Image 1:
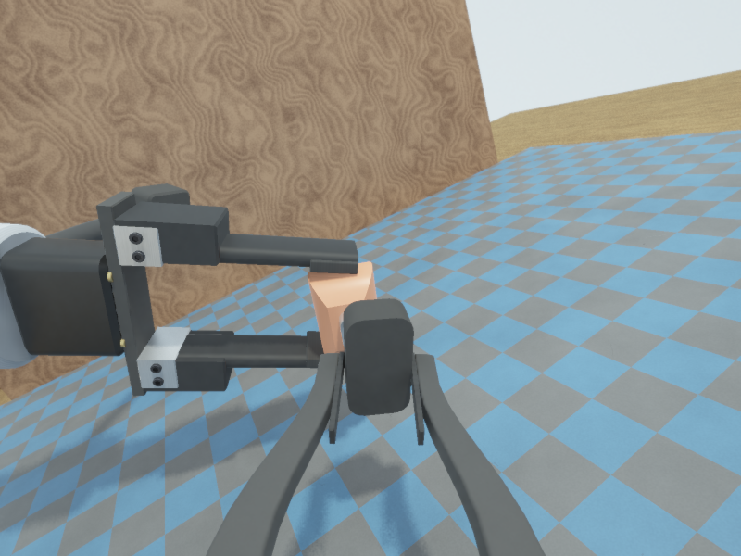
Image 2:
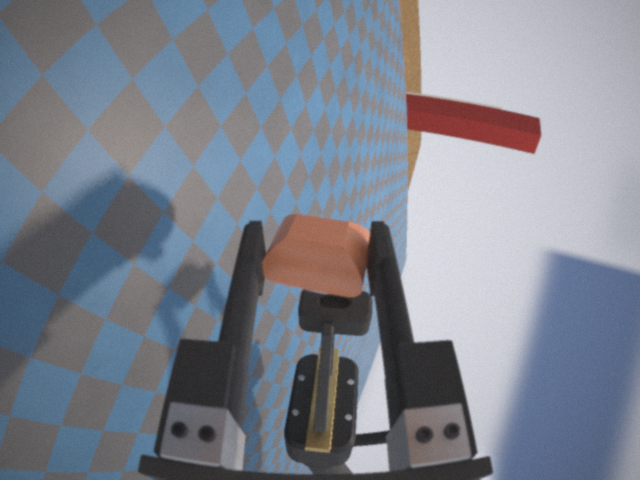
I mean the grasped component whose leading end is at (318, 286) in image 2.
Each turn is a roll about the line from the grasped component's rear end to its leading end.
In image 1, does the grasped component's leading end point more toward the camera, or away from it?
toward

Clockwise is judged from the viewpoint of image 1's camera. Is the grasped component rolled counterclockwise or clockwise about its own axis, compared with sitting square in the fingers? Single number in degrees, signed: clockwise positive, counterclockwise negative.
-13

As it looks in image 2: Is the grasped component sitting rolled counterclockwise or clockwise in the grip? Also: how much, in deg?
clockwise, 13 degrees

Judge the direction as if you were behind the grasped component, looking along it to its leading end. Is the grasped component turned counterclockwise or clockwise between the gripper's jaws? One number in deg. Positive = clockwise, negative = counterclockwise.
13

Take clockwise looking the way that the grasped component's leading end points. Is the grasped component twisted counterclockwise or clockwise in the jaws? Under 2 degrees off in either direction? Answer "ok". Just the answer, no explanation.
clockwise
